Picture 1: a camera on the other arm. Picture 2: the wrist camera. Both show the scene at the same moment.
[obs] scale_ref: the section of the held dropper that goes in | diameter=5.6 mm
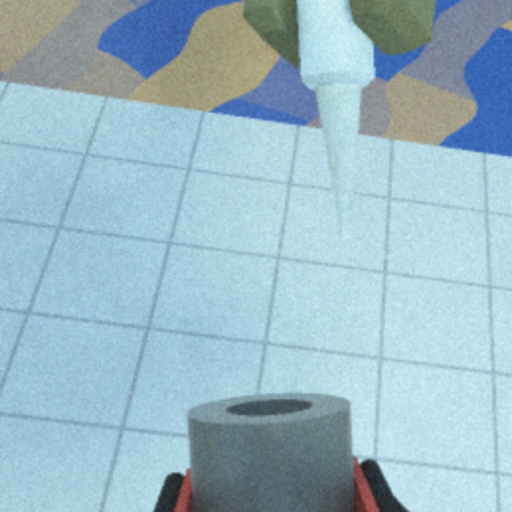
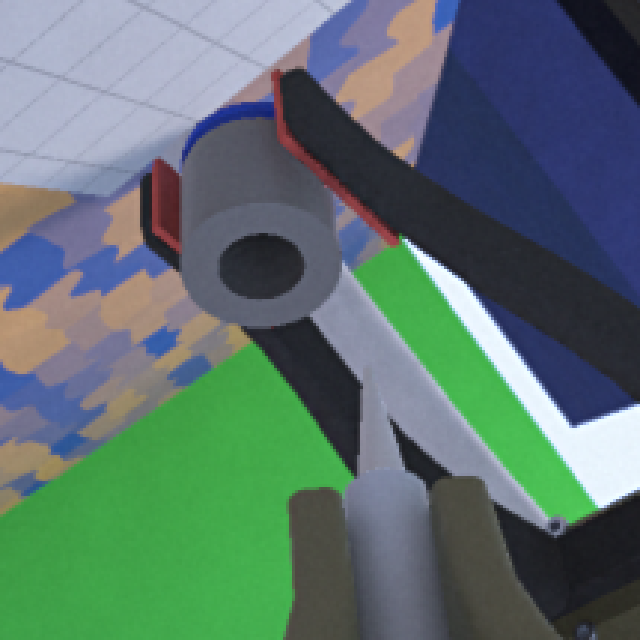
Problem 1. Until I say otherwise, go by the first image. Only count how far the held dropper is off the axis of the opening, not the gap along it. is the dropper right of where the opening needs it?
yes
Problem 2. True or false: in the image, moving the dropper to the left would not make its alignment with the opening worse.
True
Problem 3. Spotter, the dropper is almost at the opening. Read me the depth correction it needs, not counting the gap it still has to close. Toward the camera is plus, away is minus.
-5.1 mm
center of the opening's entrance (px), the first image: (269, 407)
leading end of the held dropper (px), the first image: (346, 236)
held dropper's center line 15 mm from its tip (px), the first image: (339, 112)
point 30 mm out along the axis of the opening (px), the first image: (256, 175)
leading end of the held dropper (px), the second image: (368, 369)
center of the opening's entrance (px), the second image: (261, 267)
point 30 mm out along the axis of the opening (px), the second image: (272, 439)
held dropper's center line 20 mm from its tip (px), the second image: (385, 502)
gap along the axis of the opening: 21.8 mm
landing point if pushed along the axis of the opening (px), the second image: (351, 250)
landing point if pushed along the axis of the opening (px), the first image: (354, 409)
